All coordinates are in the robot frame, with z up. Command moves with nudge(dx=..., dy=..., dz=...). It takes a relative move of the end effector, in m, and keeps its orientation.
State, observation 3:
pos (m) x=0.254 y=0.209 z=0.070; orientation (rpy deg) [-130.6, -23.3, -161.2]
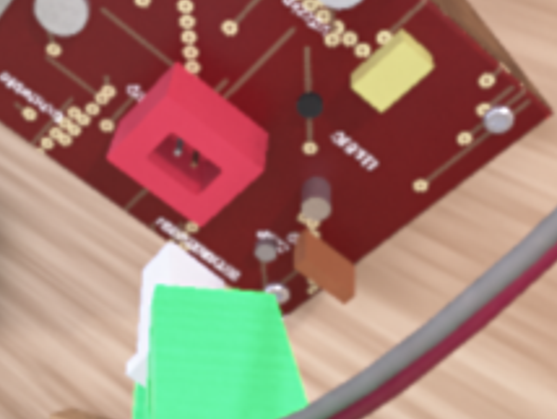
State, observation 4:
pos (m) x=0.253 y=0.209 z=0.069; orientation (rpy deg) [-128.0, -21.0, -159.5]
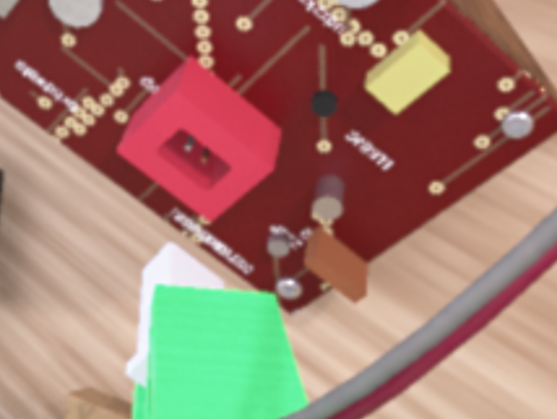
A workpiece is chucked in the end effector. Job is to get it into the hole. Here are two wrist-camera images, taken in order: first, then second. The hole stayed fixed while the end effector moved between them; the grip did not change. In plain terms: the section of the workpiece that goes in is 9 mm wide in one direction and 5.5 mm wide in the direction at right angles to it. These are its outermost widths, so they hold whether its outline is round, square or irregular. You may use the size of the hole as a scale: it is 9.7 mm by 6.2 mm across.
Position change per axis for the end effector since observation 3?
x=-0.001 y=0.000 z=-0.001
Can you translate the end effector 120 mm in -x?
nudge(dx=-0.120, dy=0.000, dz=0.000)
